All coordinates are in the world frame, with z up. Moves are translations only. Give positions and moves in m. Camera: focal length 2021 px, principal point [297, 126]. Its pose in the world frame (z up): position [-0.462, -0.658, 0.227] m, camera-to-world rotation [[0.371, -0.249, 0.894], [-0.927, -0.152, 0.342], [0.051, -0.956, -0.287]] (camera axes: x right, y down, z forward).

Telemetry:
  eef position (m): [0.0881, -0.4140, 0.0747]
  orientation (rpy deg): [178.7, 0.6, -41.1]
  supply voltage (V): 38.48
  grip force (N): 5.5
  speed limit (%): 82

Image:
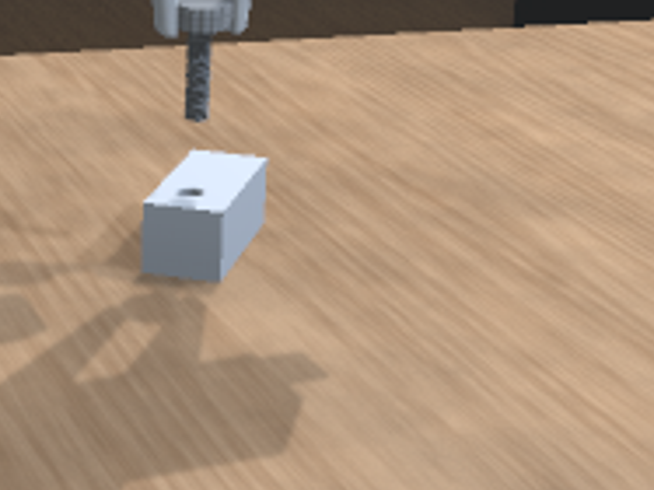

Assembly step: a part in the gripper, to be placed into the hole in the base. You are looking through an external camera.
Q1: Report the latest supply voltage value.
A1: 38.48 V
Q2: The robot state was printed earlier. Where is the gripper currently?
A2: [0.0881, -0.4140, 0.0747]
